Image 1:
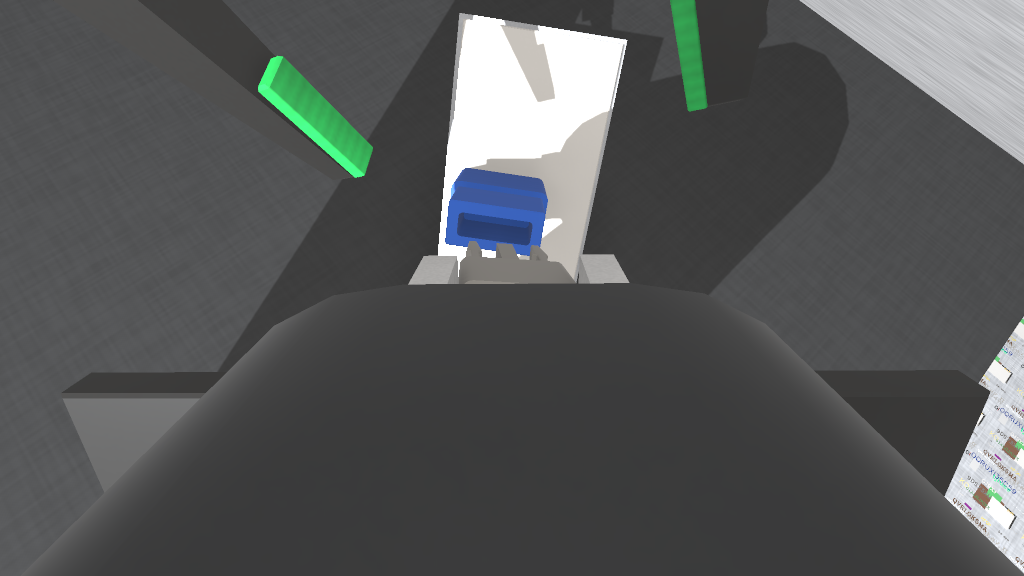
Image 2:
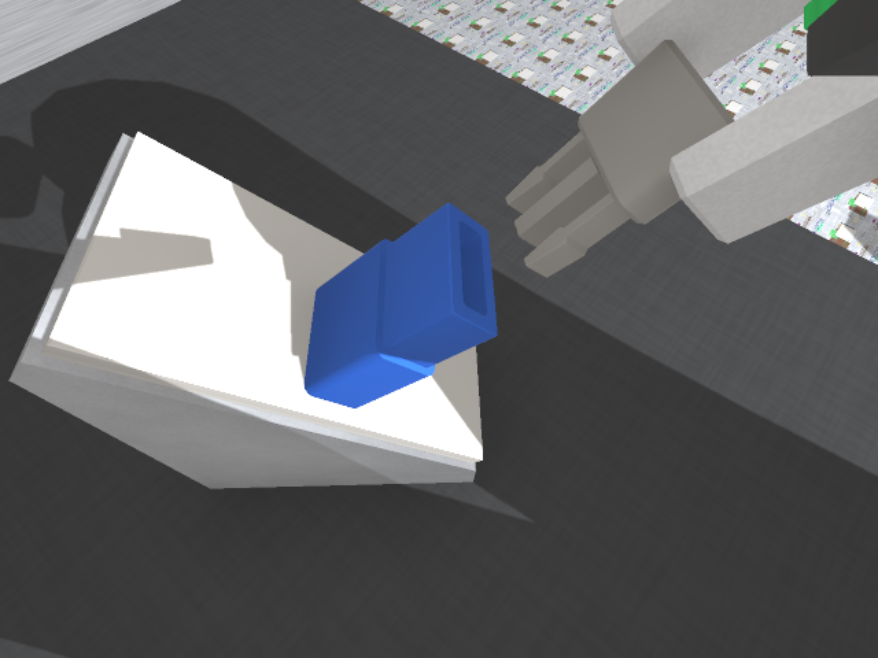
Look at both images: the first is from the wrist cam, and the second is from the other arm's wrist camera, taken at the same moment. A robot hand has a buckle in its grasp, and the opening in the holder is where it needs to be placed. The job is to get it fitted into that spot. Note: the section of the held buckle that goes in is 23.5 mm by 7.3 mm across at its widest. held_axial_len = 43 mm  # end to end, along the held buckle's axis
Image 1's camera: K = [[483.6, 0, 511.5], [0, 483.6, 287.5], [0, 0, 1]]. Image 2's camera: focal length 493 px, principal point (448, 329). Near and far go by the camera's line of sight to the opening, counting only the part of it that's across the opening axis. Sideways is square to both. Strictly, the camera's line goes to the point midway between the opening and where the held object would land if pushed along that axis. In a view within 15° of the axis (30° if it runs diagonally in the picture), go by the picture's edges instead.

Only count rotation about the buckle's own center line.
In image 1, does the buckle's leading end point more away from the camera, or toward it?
away
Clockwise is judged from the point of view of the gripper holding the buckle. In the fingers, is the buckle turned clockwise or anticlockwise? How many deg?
clockwise, 6°
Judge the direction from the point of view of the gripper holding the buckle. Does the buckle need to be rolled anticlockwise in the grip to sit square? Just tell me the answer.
yes
